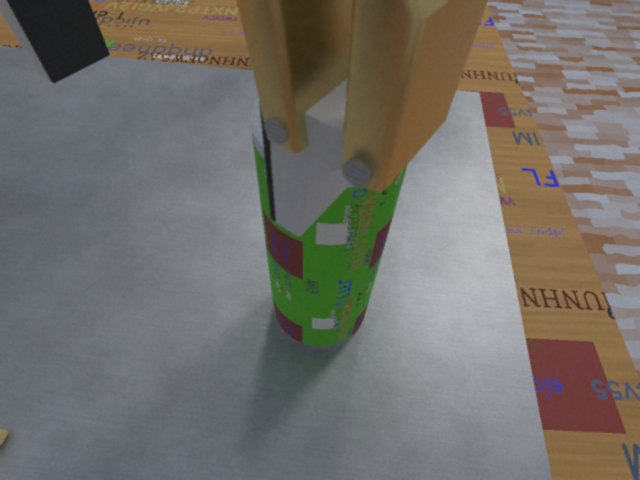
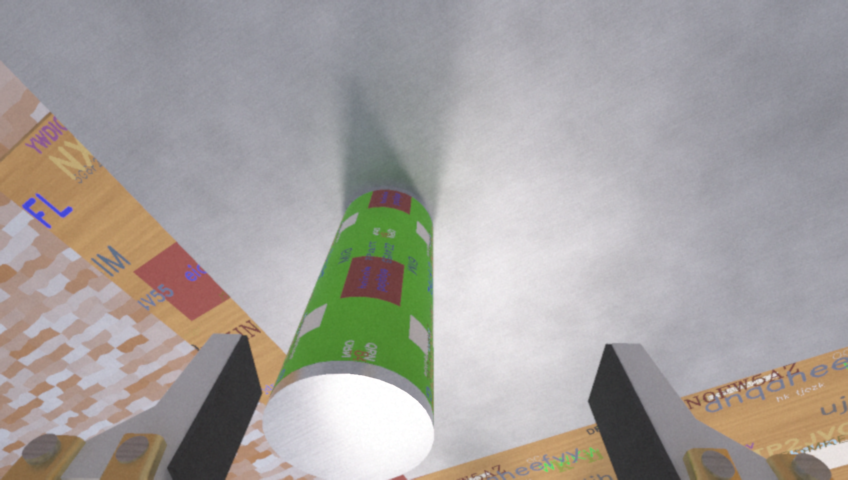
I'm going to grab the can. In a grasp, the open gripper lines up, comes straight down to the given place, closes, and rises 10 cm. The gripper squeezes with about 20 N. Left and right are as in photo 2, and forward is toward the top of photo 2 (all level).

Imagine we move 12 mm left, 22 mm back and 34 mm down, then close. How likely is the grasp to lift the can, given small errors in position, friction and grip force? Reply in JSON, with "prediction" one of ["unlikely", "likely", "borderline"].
{"prediction": "borderline"}

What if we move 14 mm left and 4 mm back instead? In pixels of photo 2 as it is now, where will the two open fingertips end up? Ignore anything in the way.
(203, 375) and (535, 383)

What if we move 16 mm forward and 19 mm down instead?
(269, 264) and (584, 271)

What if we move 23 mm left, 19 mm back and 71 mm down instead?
(272, 265) and (470, 269)

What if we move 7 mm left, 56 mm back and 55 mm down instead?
(313, 359) and (506, 364)
